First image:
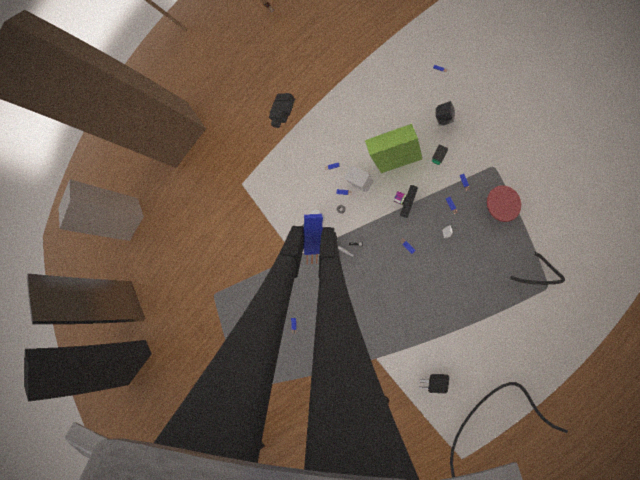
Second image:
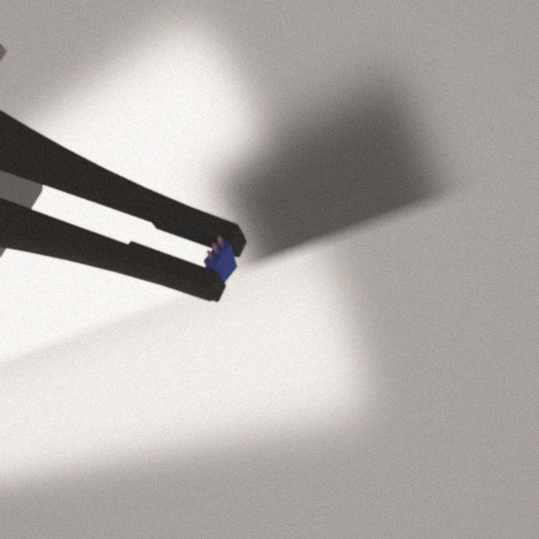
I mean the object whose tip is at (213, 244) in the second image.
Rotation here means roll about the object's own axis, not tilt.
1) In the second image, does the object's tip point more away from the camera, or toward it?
toward
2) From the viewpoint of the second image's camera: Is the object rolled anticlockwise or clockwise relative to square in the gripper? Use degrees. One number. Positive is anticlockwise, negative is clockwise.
-13
